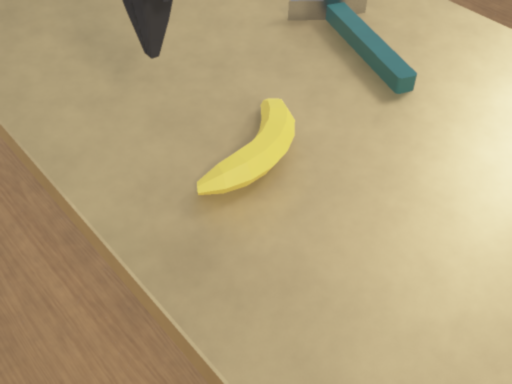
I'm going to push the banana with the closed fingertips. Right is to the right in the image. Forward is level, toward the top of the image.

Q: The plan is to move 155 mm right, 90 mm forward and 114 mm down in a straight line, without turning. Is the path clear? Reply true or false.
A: true
